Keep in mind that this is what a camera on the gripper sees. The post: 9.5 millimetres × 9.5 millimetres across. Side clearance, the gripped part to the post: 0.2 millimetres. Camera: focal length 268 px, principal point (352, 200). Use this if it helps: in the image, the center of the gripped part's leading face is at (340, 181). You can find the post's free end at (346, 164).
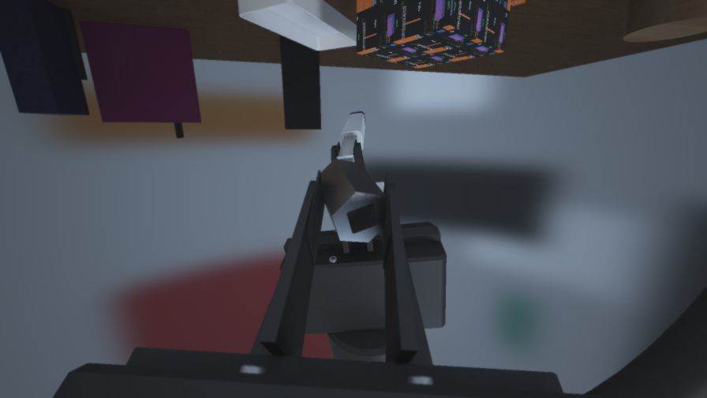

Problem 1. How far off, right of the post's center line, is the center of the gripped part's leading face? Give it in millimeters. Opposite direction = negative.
-0.5

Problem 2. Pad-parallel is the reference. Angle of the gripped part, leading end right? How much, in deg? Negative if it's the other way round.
-20

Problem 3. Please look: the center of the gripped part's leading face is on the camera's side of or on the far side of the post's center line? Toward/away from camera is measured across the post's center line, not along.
camera's side

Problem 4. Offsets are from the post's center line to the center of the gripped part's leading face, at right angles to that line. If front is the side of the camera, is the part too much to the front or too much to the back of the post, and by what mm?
Too much to the front, 2.2 mm.

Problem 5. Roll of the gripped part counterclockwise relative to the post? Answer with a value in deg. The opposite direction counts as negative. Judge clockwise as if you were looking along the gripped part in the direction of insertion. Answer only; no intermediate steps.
+5

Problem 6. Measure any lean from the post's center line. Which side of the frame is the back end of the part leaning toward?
Right

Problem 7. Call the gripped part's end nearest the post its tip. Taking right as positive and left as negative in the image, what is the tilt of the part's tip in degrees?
-21°

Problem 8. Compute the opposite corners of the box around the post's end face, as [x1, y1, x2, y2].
[337, 156, 354, 172]

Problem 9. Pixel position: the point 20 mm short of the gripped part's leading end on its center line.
(354, 204)

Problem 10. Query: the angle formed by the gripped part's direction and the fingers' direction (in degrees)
27

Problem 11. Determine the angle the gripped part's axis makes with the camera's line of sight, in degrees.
30

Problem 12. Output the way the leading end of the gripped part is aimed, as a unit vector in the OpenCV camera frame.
[-0.29, -0.49, 0.82]

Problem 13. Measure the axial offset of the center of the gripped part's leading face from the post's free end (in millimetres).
29.8

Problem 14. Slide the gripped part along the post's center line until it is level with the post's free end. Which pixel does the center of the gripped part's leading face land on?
(346, 160)
